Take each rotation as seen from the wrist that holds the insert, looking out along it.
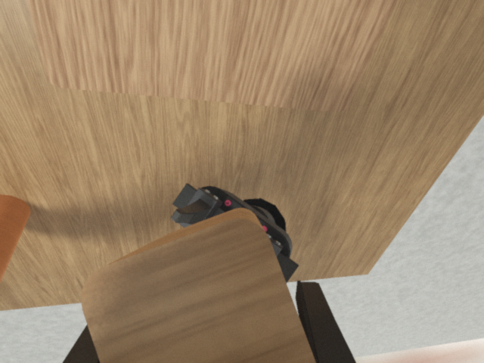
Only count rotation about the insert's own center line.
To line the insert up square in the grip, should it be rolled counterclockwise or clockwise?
clockwise

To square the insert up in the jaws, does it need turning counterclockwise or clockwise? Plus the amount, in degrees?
19° clockwise

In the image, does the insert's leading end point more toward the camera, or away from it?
away
